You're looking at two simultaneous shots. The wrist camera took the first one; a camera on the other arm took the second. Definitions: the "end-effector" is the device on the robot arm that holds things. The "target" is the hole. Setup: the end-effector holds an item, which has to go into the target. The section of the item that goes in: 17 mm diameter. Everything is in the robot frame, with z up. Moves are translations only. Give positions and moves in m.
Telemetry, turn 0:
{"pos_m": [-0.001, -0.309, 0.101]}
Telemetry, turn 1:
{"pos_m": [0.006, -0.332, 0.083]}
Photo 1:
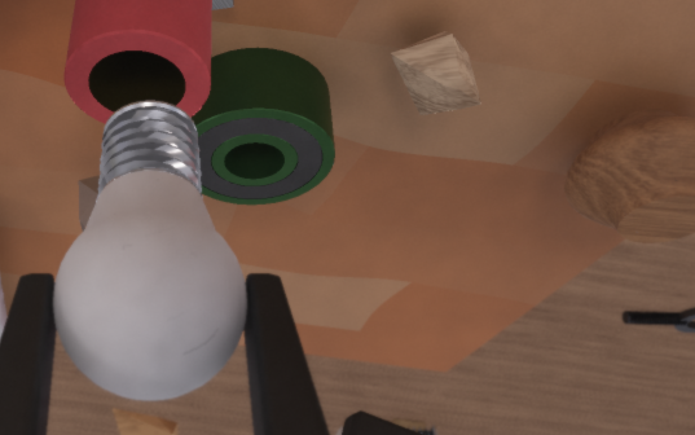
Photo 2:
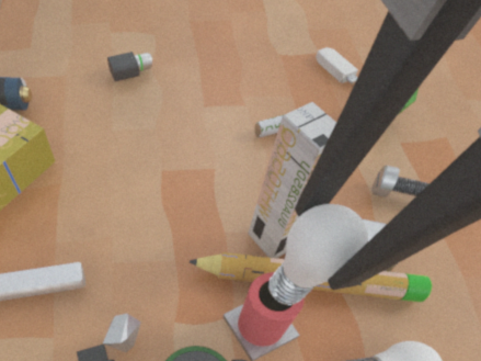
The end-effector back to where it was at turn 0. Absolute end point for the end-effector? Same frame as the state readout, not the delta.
[-0.001, -0.309, 0.101]
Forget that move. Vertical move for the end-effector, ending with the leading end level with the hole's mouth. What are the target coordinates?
[0.006, -0.332, 0.072]
